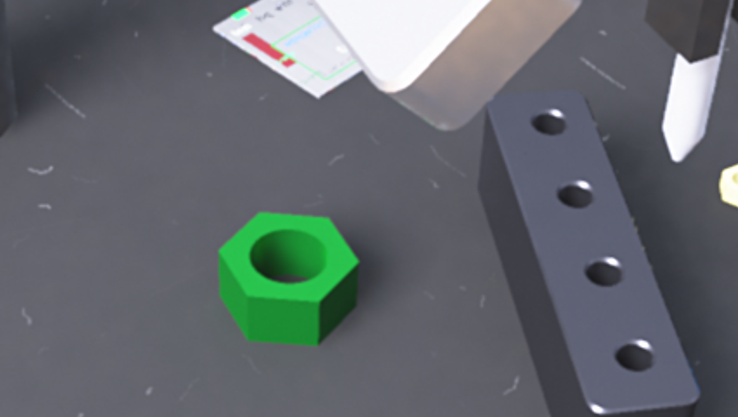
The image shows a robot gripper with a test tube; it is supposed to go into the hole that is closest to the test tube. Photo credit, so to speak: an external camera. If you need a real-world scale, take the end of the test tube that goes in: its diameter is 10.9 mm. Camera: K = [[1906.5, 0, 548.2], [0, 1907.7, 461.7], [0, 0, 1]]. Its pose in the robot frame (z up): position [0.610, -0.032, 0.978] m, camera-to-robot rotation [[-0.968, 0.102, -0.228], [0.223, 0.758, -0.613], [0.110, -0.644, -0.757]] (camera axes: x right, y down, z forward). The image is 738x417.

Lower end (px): [677, 157]
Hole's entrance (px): [635, 355]
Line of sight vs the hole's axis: 44°
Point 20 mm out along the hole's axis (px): [645, 308]
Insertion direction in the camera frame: [-0.11, 0.64, 0.76]

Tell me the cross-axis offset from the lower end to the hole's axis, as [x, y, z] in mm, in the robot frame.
[0.5, 0.6, 0.0]

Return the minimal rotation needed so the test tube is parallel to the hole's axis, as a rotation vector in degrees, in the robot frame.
[0, 0, 0]

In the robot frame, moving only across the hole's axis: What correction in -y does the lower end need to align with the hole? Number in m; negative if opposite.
-0.0006
